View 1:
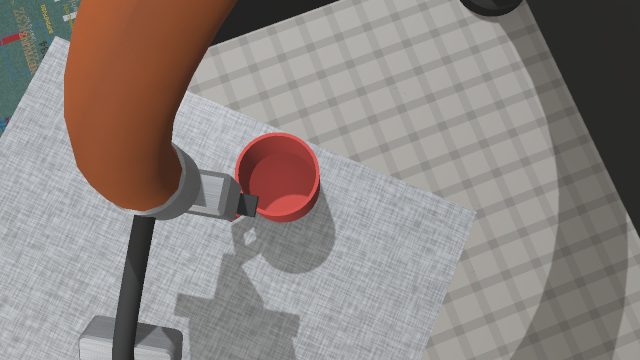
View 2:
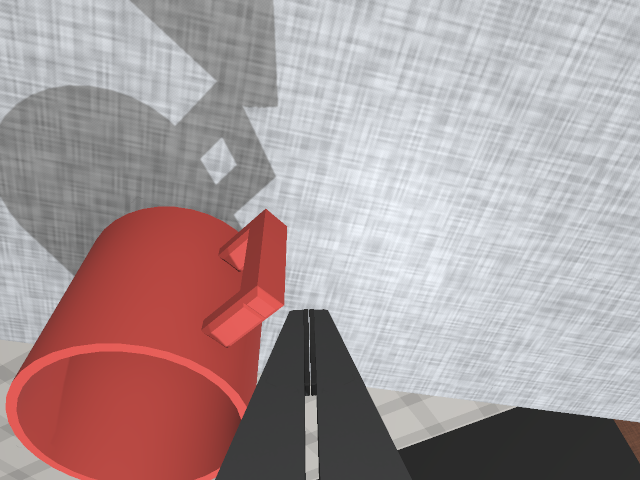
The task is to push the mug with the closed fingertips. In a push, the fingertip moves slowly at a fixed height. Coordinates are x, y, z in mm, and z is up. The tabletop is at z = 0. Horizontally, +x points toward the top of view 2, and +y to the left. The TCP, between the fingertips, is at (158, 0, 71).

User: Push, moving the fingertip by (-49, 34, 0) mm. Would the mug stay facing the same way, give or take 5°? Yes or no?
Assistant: No
